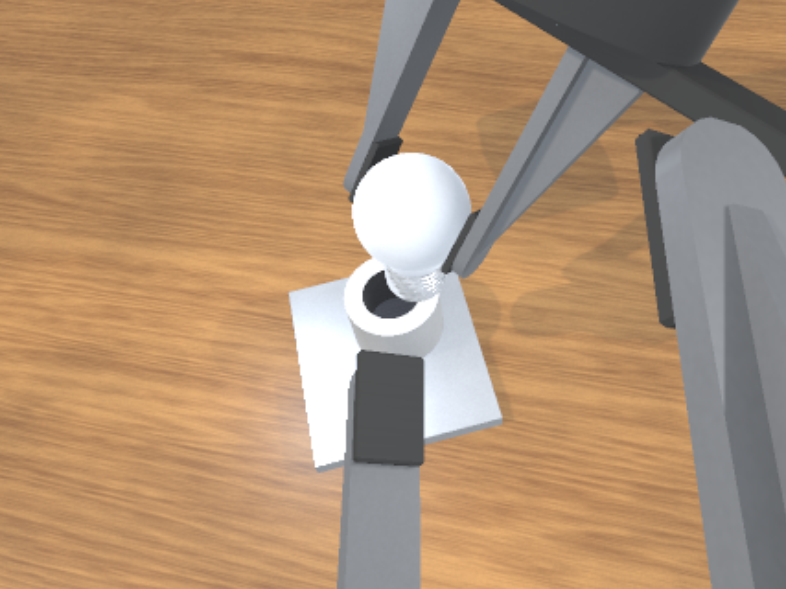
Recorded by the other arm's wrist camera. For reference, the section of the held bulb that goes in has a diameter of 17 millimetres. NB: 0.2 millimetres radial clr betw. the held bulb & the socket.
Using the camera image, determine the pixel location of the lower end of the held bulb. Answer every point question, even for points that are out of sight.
[416, 274]

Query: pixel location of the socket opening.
[391, 293]

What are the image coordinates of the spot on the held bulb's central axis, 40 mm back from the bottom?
[411, 201]

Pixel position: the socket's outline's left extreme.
[362, 299]

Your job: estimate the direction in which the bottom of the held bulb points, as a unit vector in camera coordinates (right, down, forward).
[0.02, 0.48, 0.88]

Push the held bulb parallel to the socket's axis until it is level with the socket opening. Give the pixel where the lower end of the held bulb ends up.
[422, 310]

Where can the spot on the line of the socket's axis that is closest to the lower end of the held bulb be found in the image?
[382, 256]

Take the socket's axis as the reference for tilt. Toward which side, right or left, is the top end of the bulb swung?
right

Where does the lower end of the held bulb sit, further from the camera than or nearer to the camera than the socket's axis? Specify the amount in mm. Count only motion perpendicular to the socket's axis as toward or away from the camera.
Nearer, 8.3 mm

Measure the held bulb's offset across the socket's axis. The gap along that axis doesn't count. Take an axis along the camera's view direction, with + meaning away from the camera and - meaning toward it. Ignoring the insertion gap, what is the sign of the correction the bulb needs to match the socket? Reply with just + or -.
+

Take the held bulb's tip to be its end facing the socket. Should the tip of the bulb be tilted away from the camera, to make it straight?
No

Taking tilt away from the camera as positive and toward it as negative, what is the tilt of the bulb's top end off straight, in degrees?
-9°
